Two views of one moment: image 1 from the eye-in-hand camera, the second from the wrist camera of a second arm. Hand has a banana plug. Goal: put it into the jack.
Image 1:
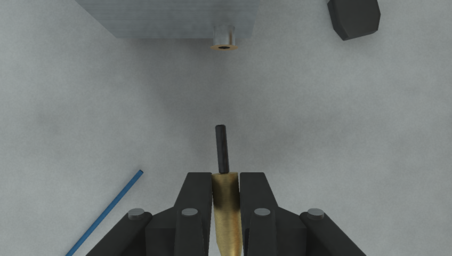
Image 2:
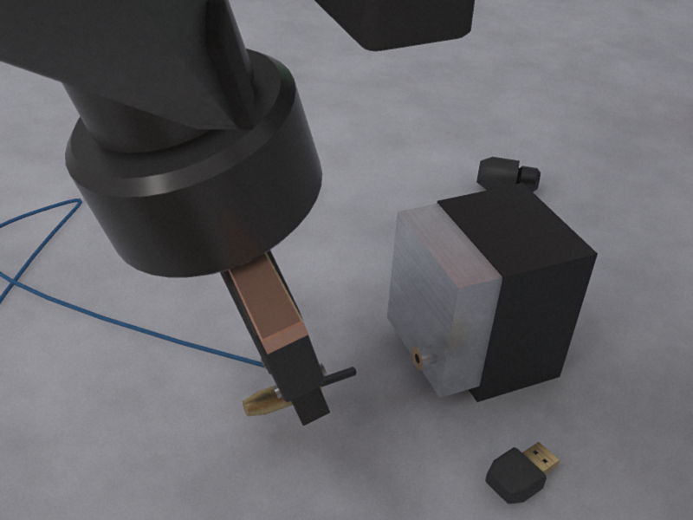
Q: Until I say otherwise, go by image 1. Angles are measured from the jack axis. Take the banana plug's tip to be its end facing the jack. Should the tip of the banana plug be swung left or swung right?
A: It should be swung right.

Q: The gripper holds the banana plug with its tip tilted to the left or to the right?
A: The tip is tilted to the left.

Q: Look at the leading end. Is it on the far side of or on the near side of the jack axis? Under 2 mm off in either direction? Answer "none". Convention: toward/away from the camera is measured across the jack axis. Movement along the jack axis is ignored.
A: none

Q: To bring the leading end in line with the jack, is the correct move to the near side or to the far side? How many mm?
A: 1.5 mm to the far side
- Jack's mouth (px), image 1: (224, 47)
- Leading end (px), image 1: (220, 124)
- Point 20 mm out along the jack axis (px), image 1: (224, 100)
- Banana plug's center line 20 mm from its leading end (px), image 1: (224, 178)
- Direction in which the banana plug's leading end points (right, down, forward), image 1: [-0.08, -1.00, 0.03]
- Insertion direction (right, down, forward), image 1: [0.00, -1.00, 0.02]
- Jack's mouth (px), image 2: (417, 358)
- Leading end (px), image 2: (355, 370)
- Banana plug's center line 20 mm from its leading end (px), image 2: (312, 385)
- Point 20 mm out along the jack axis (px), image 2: (375, 370)
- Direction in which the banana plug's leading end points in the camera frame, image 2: [0.89, -0.25, 0.38]
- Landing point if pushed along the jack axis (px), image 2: (416, 353)
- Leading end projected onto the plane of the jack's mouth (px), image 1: (220, 46)
